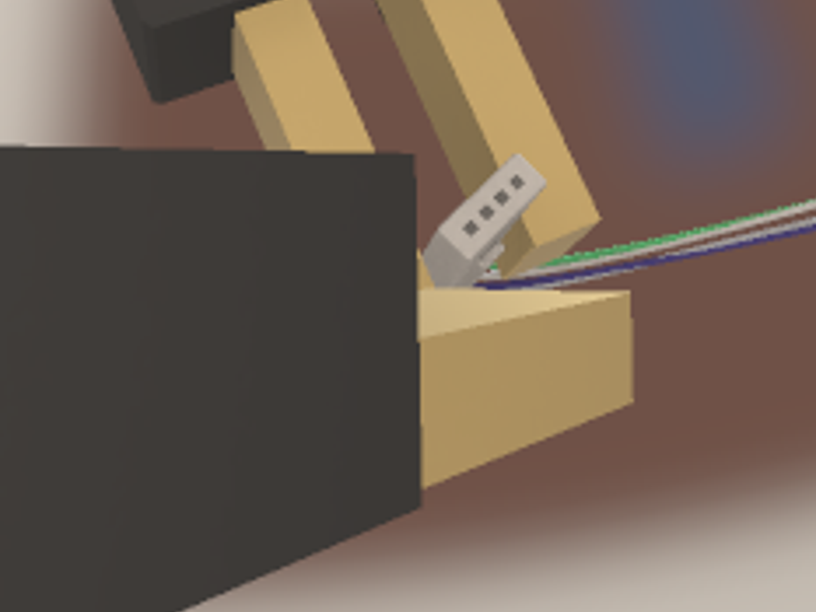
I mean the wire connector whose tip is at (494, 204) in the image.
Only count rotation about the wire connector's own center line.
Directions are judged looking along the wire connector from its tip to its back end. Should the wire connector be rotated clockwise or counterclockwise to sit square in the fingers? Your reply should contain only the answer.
Clockwise
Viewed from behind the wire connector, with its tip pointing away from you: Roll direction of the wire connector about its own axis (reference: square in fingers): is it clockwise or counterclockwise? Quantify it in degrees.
Clockwise, 22 degrees
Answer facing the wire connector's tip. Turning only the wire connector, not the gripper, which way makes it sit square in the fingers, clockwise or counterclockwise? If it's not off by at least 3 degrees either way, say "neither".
Clockwise
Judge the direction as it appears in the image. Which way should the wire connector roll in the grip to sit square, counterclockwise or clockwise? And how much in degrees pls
Clockwise, 22 degrees
